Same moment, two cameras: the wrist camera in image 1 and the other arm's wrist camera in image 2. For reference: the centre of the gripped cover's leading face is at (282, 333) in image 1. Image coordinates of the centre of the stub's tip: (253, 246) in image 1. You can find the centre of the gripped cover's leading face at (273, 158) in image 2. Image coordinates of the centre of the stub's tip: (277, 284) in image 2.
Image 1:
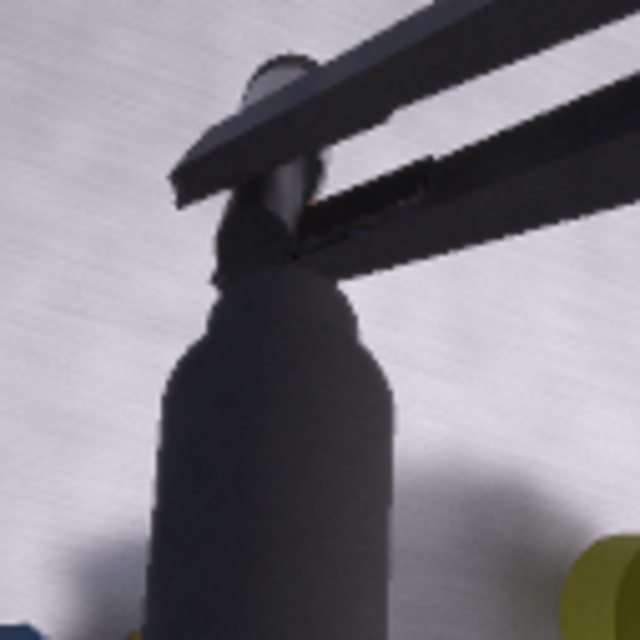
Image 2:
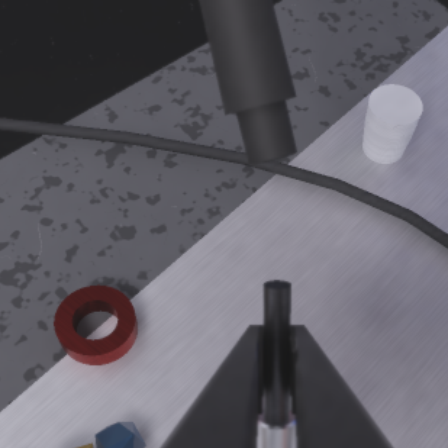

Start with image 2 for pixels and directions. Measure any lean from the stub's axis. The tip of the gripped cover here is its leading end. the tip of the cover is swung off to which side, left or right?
right
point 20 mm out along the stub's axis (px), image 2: (277, 199)
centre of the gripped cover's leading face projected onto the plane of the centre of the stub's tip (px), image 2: (272, 289)
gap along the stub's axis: 30 mm

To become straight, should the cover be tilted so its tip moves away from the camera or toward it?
It should be tilted so its tip moves away from the camera.

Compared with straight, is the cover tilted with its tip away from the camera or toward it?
It's tilted with its tip toward the camera.
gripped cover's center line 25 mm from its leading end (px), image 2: (243, 34)
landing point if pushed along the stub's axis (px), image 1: (297, 241)

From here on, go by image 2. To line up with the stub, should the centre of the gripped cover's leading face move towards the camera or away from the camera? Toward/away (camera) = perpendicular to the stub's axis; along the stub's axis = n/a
away
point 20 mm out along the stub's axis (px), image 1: (238, 305)

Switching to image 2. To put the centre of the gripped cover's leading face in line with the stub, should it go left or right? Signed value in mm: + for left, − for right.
-1
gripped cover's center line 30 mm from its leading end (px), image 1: (267, 592)

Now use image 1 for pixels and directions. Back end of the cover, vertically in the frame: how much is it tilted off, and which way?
15°, down

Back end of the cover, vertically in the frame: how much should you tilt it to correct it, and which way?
15°, up

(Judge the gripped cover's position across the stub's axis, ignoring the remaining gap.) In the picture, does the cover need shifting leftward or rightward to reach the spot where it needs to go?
It needs shifting leftward.

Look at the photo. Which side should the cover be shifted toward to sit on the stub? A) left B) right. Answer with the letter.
A
